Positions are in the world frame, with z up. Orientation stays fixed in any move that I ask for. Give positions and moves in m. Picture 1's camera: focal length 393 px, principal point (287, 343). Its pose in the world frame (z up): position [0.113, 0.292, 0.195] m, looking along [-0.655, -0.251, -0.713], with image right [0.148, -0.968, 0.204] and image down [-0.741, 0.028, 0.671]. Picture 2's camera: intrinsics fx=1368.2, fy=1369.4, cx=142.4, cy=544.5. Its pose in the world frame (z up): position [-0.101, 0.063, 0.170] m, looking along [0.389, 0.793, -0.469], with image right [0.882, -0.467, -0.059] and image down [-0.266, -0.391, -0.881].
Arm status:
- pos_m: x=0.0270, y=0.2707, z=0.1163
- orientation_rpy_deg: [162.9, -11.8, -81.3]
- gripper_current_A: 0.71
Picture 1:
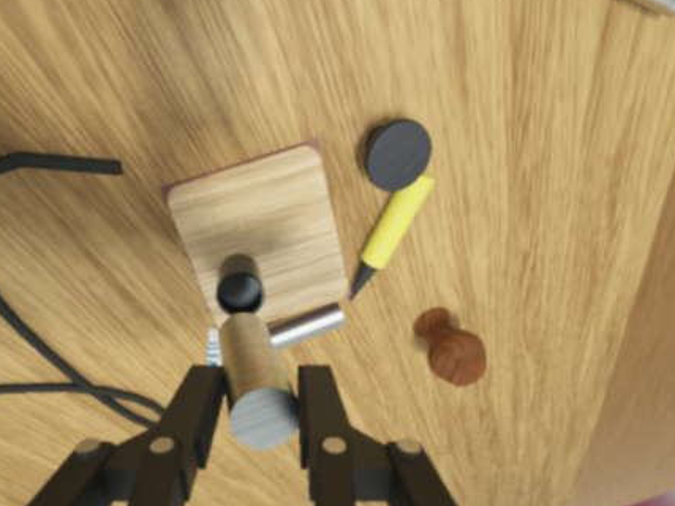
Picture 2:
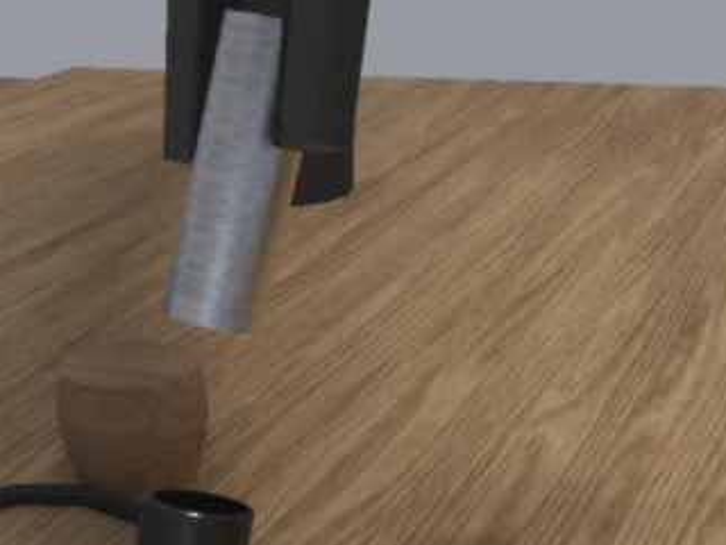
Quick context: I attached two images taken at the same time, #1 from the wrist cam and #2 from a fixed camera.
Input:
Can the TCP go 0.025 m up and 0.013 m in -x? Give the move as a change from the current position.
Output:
x=-0.0130, y=0.0000, z=0.0250
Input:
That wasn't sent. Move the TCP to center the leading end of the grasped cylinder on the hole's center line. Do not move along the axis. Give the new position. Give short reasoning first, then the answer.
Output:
Now at x=0.0270, y=0.2707, z=0.1163
Move by x=0.0037, y=0.0004, z=-0.0012
x: 0.0270 + 0.0037 = 0.0307
y: 0.2707 + 0.0004 = 0.2711
z: 0.1163 - 0.0012 = 0.1151
=> x=0.0307, y=0.2711, z=0.1151
